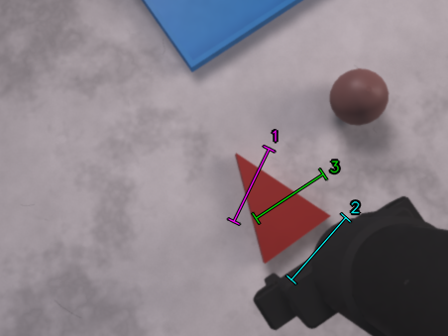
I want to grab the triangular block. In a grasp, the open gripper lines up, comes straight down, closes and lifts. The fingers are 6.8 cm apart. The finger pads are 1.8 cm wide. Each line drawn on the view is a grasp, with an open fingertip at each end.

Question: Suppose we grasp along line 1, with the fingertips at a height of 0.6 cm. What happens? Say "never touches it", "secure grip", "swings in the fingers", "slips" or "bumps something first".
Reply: secure grip
